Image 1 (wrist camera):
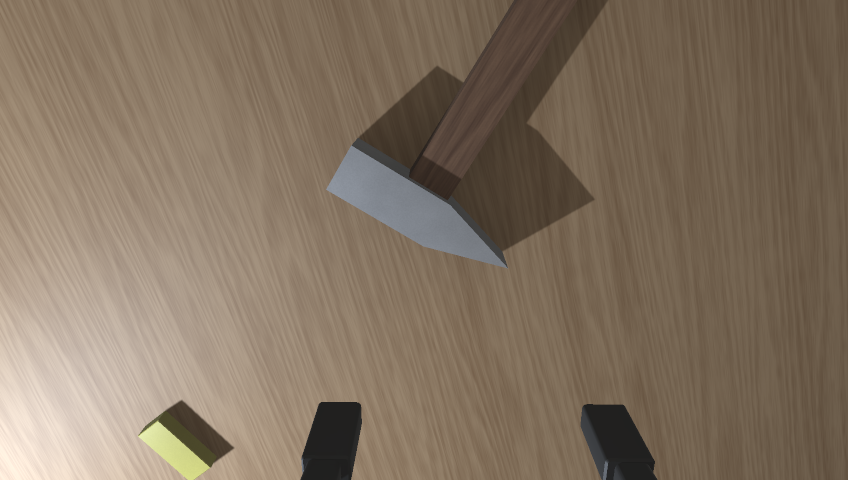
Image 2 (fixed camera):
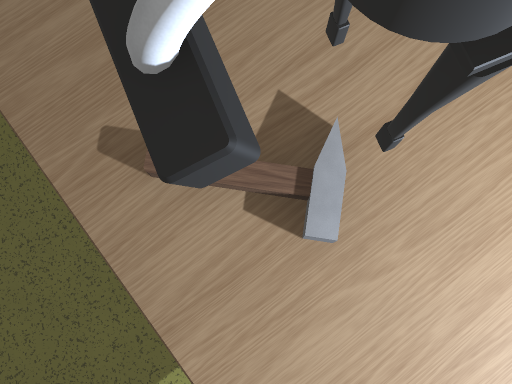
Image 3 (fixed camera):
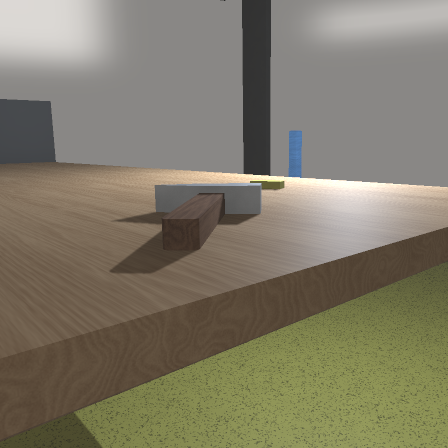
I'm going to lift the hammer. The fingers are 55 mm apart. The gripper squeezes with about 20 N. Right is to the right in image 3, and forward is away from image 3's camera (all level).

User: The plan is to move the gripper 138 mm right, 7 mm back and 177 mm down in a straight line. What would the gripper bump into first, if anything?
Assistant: Nothing
